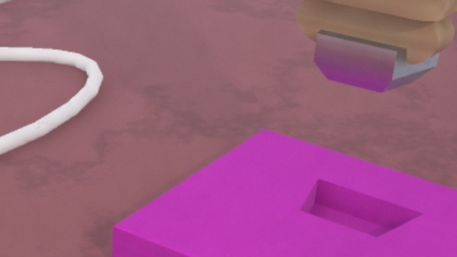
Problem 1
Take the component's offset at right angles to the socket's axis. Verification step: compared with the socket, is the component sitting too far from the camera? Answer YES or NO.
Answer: YES

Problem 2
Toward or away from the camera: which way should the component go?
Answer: Toward the camera

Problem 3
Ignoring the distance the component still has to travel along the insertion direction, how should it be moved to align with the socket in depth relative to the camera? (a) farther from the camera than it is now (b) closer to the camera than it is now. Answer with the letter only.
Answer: b

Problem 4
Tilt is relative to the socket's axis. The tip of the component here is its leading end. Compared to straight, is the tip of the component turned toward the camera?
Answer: Yes

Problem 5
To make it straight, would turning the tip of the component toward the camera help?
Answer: No

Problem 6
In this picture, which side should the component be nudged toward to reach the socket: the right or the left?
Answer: It should be nudged toward the right.

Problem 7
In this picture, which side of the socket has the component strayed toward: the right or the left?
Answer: It has strayed toward the left.
